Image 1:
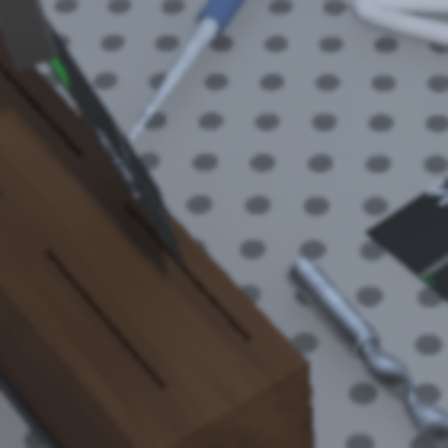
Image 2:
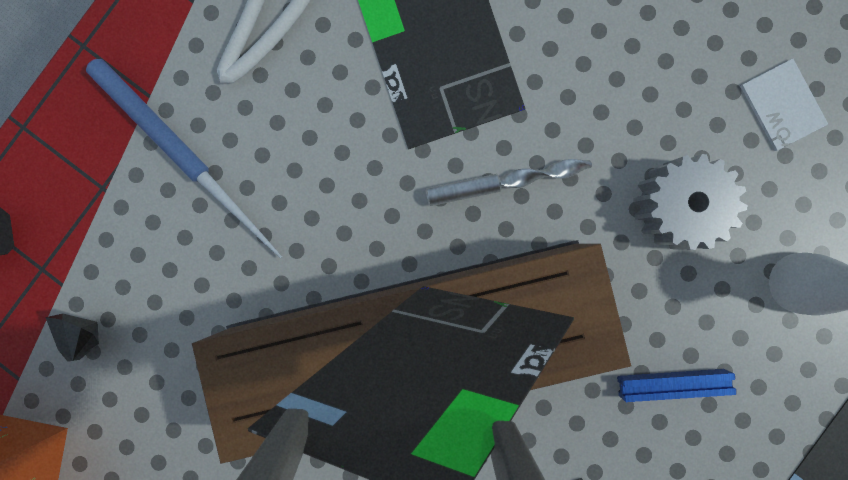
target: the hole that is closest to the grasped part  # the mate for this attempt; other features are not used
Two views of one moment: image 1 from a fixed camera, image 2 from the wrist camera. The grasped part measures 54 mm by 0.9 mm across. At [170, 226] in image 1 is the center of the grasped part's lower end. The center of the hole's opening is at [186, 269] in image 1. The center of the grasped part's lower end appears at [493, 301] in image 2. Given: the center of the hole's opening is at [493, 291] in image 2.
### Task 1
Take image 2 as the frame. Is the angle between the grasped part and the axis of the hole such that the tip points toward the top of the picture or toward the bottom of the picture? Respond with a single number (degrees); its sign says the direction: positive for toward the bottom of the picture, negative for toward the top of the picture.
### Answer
-19.4
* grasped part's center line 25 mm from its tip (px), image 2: [461, 336]
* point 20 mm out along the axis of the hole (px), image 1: [179, 210]
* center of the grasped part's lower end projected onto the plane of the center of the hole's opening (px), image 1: [175, 269]

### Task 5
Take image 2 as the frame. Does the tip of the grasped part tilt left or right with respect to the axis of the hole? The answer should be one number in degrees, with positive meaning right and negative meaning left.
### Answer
27.3

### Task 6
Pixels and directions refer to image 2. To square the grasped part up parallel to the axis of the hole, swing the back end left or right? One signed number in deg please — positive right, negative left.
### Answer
27.3
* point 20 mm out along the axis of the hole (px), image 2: [499, 296]
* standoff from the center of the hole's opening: 14.6 mm

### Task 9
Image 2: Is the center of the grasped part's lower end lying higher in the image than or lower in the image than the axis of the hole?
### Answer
lower

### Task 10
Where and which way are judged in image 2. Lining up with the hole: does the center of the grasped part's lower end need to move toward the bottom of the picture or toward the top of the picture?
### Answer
up

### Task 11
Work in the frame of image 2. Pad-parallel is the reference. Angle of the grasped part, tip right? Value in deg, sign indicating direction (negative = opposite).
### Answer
28.4
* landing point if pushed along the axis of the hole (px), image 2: [490, 297]

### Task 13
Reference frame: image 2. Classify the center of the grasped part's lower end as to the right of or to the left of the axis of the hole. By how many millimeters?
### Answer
1.2 mm left
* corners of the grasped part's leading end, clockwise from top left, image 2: [426, 286], [569, 316], [569, 318], [426, 288]

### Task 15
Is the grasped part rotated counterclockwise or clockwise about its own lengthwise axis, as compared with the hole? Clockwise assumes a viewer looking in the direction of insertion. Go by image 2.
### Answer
clockwise

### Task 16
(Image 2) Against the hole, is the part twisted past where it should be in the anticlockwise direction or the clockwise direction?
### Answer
clockwise
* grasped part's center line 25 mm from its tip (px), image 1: [115, 142]
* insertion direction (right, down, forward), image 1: [0.03, 0.83, 0.56]
